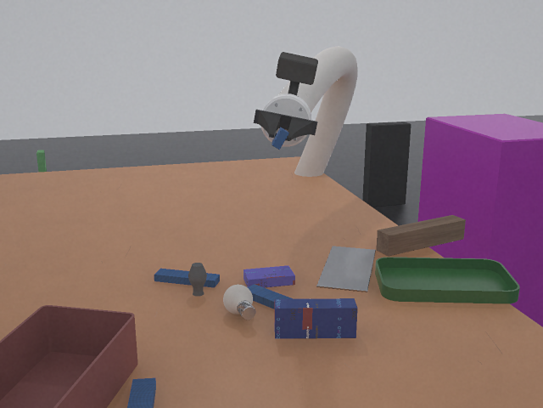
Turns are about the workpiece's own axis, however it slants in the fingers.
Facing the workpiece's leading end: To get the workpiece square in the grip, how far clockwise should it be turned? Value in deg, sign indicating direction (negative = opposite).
-19

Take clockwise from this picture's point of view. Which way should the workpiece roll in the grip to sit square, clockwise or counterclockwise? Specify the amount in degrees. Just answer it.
Counterclockwise, 19 deg

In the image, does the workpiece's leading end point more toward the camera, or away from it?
Toward

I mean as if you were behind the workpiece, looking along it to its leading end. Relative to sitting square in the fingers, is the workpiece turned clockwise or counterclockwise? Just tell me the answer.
Counterclockwise
